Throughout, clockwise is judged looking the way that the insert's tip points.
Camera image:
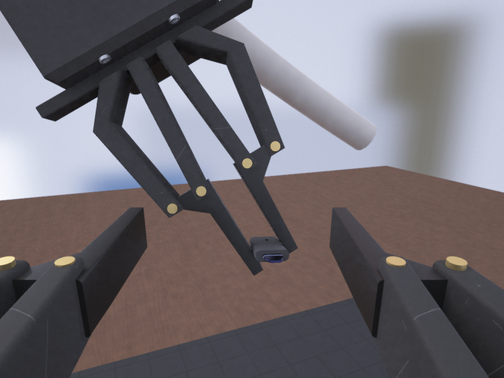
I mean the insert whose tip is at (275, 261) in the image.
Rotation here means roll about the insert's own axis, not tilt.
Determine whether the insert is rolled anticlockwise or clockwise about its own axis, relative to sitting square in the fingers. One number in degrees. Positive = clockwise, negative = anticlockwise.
-30
